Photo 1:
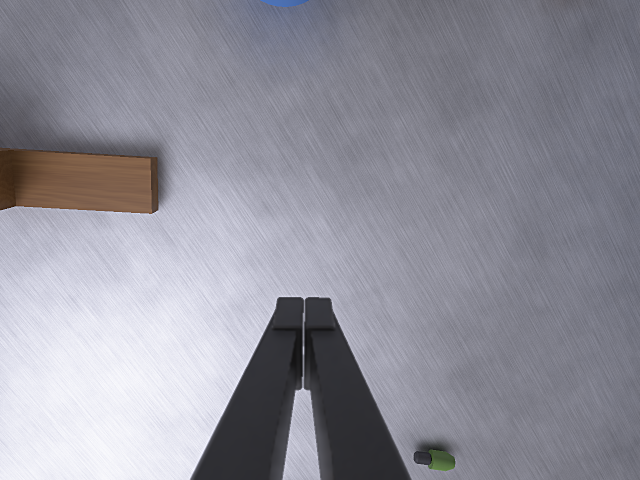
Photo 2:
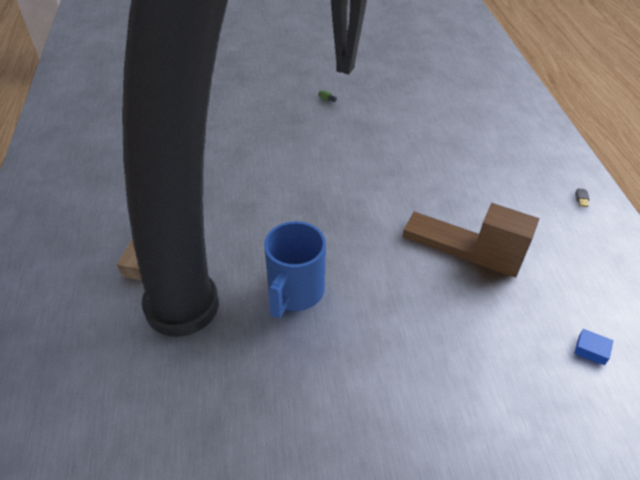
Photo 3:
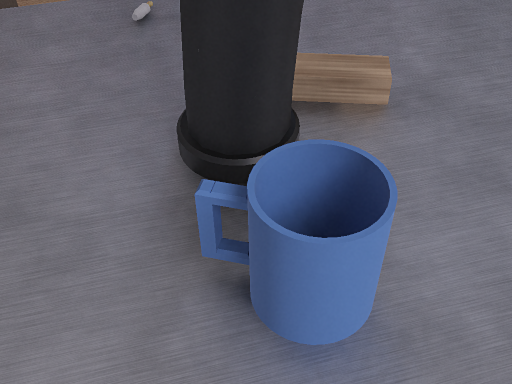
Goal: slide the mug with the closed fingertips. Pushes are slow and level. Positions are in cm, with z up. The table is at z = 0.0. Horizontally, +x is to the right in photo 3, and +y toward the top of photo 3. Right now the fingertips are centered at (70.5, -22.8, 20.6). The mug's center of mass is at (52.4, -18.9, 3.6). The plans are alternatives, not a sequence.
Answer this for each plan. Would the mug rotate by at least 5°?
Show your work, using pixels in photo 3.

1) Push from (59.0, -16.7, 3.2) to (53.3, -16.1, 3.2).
Center of mass: (303, 248)
Path: (416, 221) to (316, 215)
Looking along the push, its line passes 2.9 cm right of the center of mass.
Pushing on the right turns it counterclockwise.
Answer: Yes

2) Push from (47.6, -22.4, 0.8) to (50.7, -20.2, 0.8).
Center of mass: (303, 248)
Path: (214, 334) to (272, 298)
The line of the push goes through the center of mass.
That leaves almost no lever to turn it.
Answer: No
